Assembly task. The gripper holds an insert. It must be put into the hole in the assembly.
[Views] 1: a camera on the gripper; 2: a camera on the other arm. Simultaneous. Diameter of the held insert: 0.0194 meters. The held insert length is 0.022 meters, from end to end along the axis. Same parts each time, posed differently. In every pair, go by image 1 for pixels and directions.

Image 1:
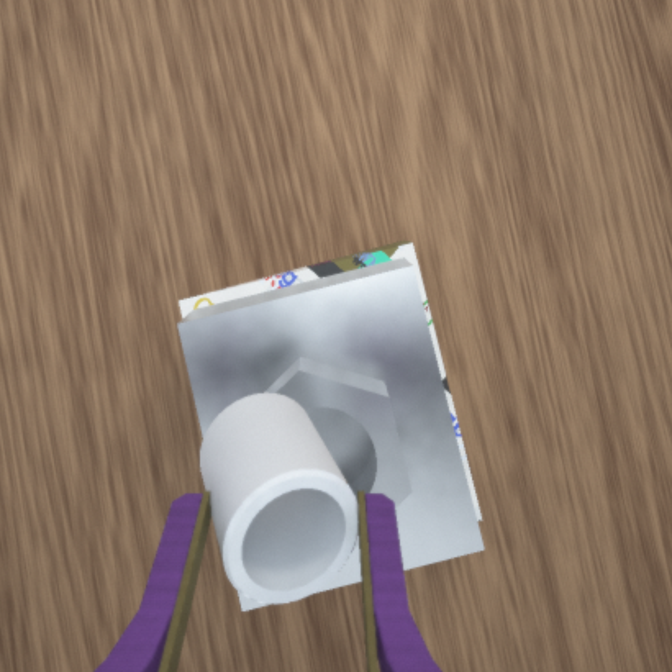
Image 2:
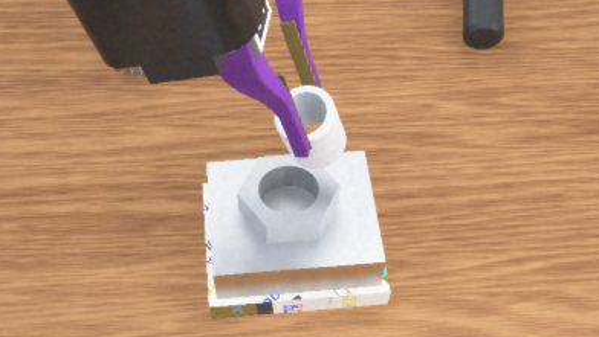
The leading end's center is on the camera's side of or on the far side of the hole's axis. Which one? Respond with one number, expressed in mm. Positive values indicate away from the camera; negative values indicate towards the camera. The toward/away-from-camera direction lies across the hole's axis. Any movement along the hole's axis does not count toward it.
-7

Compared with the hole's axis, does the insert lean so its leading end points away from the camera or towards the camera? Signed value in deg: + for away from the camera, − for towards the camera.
-8
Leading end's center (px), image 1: (258, 448)
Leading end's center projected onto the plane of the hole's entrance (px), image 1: (265, 418)
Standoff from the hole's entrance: 13 mm

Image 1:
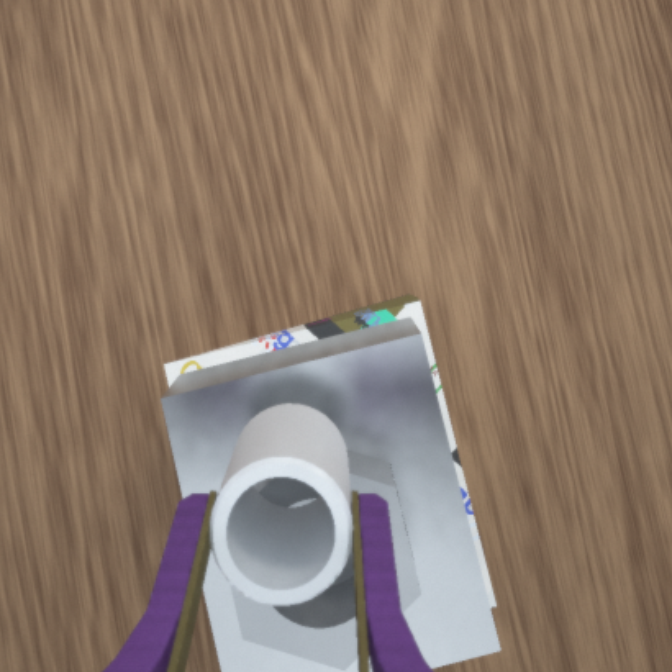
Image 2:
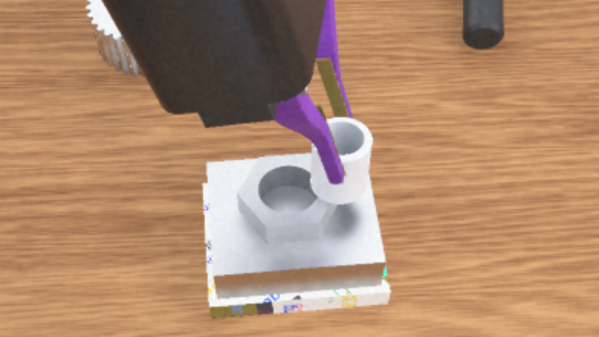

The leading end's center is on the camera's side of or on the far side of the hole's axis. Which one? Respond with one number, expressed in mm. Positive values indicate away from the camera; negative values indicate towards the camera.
-16

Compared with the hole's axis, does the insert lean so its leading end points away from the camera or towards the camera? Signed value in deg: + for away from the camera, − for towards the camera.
0
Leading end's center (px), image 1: (290, 462)
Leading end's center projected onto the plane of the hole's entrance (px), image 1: (290, 460)
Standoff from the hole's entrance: 1 mm

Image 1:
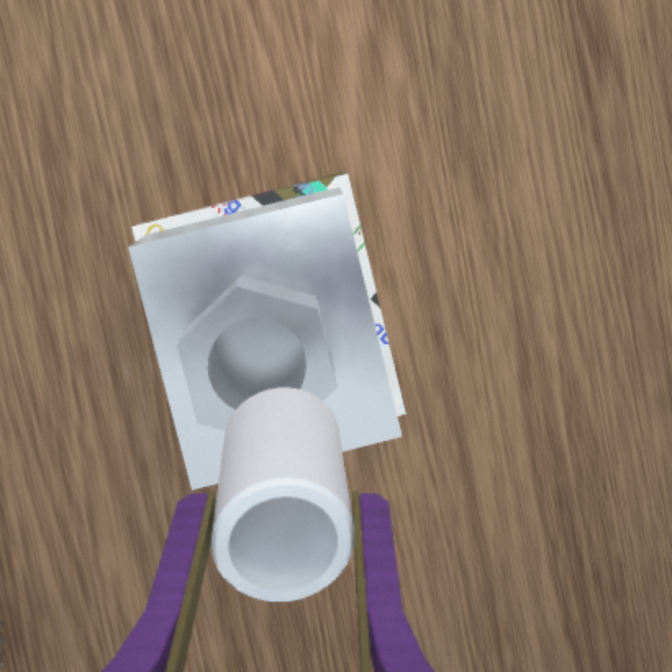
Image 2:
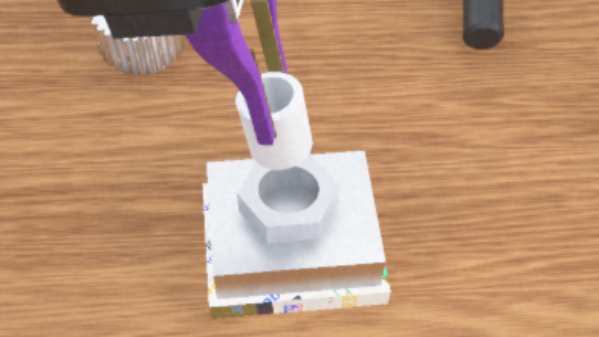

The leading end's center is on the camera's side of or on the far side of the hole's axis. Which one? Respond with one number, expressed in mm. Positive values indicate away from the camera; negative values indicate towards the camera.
0

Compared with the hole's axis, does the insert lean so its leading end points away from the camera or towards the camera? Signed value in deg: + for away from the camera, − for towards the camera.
-8
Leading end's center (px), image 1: (282, 439)
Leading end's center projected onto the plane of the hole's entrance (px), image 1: (287, 371)
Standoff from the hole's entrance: 28 mm

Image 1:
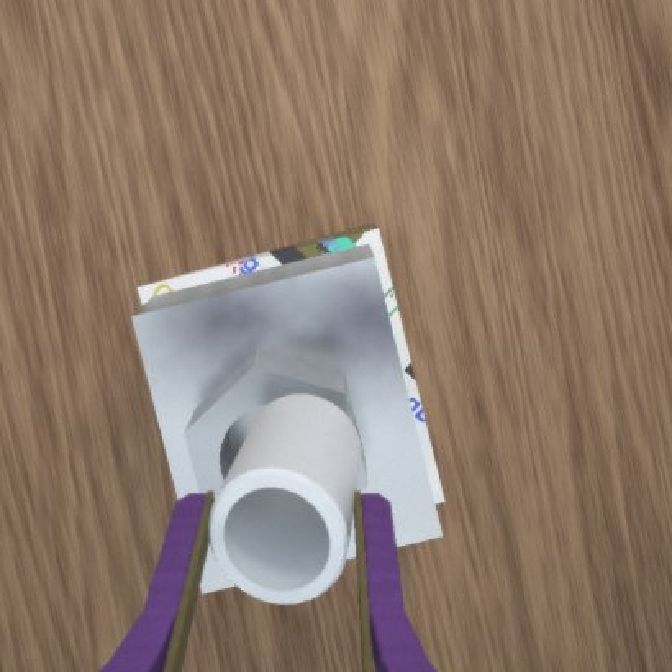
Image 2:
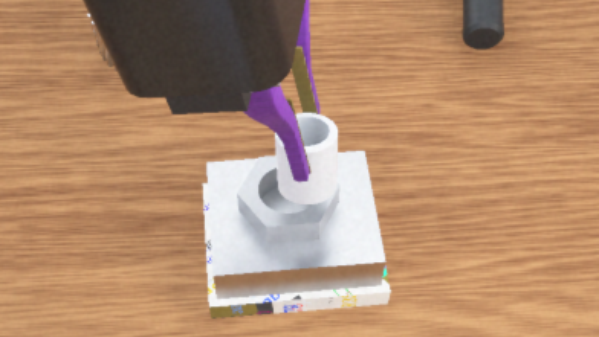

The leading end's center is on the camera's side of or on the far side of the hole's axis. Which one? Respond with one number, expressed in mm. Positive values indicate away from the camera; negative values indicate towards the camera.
-8

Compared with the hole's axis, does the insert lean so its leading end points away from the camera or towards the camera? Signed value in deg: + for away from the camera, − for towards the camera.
-4
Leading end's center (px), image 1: (304, 449)
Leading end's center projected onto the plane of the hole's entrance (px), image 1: (306, 421)
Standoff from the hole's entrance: 10 mm
